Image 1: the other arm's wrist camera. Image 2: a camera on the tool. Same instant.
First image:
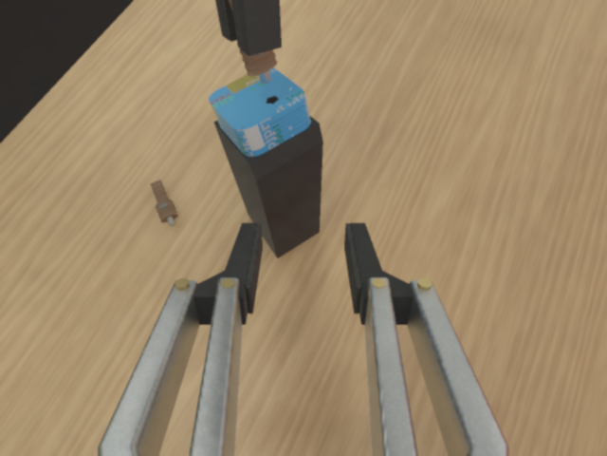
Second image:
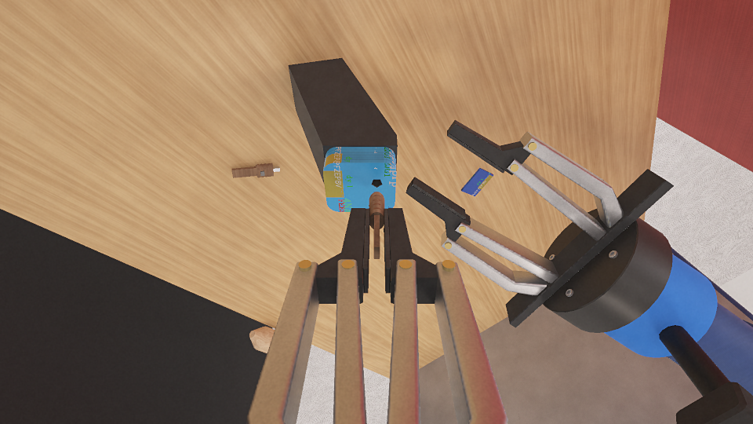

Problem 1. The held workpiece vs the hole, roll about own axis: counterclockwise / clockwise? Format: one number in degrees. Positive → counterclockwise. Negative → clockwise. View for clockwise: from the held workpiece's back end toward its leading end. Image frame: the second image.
0
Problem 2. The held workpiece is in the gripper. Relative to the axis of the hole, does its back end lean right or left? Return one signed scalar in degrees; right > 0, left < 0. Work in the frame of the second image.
0
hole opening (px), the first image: [272, 99]
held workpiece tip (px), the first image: [266, 81]
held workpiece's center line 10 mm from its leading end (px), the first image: [258, 56]
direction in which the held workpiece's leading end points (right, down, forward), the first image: [0.20, 0.61, 0.77]
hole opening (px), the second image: [376, 183]
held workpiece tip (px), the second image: [376, 194]
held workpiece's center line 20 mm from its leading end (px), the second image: [376, 223]
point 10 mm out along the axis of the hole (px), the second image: [376, 196]
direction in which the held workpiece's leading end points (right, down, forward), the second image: [0.00, -0.70, 0.72]
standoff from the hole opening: 8.5 mm
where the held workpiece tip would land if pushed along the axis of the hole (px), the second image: [376, 183]
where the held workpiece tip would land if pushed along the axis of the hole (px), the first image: [272, 99]
